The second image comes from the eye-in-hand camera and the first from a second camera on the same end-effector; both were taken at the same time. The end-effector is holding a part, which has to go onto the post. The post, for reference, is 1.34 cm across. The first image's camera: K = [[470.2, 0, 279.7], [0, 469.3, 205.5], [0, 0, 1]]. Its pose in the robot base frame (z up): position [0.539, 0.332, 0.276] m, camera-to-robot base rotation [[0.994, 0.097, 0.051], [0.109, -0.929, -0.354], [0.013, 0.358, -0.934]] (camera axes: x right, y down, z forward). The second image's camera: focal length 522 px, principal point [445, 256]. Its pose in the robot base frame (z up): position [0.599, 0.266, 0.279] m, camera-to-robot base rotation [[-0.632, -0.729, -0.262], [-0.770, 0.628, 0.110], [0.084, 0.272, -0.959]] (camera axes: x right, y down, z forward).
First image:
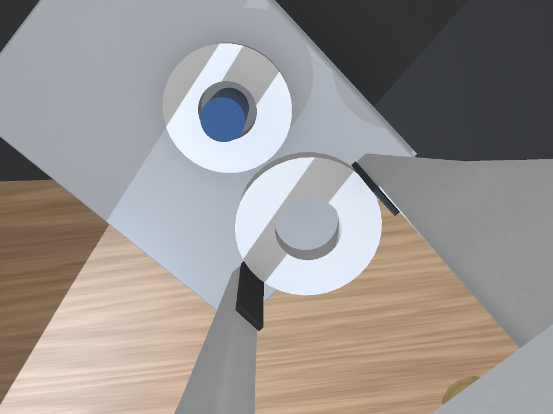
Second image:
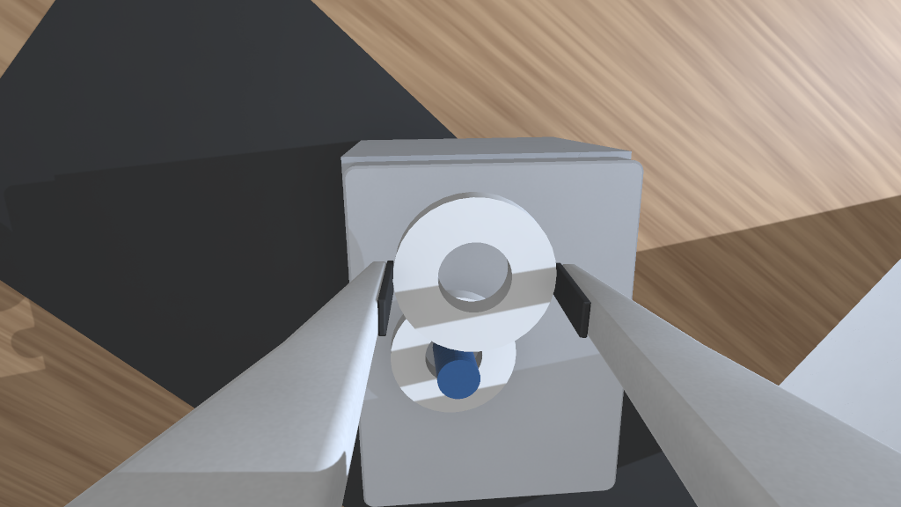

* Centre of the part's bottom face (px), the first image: [306, 220]
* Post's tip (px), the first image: [222, 120]
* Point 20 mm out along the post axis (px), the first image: [214, 134]
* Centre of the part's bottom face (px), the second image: [472, 268]
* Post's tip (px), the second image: [459, 379]
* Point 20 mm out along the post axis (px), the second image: [467, 416]
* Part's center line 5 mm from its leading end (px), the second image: [474, 274]
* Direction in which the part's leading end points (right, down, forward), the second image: [-0.03, -0.30, 0.95]
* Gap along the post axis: 8.3 mm
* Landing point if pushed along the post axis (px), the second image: [468, 260]
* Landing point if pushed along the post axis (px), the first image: [304, 210]
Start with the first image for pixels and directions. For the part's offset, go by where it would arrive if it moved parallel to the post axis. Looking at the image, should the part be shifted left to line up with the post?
Yes
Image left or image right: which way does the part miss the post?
Image right
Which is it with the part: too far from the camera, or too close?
Too far from the camera, 27.3 mm.
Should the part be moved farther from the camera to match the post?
No
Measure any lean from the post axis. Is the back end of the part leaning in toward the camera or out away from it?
toward
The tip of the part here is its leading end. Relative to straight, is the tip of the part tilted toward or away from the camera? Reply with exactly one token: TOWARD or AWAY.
AWAY
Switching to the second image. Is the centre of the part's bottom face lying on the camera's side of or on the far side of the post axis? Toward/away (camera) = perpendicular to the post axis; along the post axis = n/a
Camera's side
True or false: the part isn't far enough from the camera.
True
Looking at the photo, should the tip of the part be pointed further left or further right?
It should be pointed further left.
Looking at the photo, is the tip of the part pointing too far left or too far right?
It's pointing too far right.
